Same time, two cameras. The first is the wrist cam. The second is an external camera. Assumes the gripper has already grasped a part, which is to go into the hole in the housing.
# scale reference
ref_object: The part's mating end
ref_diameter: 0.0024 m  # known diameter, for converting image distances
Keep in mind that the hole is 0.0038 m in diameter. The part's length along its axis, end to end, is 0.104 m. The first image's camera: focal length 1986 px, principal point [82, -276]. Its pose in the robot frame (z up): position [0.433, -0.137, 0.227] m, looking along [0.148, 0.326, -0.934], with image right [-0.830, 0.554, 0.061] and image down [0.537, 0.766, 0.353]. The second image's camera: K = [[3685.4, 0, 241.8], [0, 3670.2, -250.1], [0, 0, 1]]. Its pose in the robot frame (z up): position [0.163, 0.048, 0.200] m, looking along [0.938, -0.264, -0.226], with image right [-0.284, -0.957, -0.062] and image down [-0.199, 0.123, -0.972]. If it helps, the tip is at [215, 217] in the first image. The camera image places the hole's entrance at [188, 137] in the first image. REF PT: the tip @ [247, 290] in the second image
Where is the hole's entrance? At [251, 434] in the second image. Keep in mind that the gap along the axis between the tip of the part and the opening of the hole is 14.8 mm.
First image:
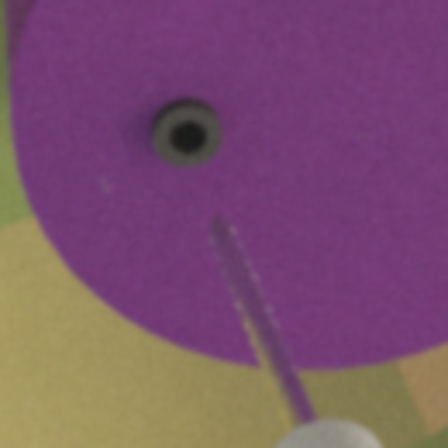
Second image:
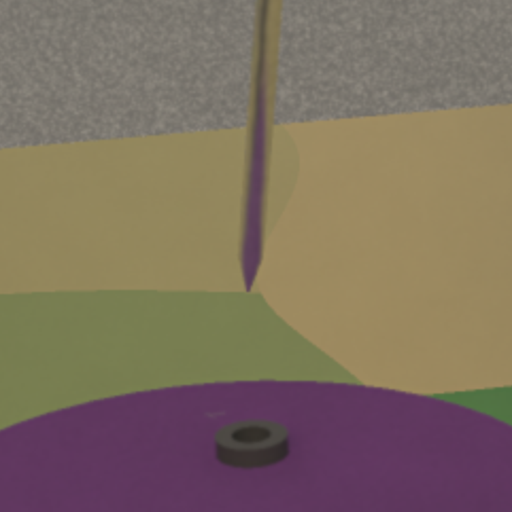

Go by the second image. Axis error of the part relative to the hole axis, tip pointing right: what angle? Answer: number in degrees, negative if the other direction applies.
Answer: -7

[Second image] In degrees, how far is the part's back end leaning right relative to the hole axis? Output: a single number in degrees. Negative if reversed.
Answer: +7

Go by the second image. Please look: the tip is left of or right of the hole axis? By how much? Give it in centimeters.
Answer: Right, 0.1 cm

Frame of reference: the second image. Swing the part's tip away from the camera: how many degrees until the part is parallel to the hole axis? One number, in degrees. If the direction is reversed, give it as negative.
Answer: -6

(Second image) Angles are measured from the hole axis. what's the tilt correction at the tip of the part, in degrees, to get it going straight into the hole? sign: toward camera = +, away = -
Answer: +6°

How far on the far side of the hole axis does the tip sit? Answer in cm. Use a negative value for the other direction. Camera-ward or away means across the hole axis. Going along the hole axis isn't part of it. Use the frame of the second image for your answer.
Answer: -0.1
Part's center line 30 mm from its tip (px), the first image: [289, 391]
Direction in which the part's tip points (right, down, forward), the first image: [-0.12, -0.20, 0.97]
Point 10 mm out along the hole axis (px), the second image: [244, 335]
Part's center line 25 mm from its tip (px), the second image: [265, 45]
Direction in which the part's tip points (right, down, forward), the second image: [-0.06, 0.94, 0.33]
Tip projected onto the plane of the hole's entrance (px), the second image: [257, 438]
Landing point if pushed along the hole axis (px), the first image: [196, 129]

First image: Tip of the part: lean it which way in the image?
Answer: Right

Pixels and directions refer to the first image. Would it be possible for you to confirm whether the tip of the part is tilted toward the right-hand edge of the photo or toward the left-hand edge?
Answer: It is tilted toward the left-hand edge.

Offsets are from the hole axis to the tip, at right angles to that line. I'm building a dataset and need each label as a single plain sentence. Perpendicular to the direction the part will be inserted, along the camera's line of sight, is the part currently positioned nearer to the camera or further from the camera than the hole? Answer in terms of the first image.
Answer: It is positioned nearer to the camera.

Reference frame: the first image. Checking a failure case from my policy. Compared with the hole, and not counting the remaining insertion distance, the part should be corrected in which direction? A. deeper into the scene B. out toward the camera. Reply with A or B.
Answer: A
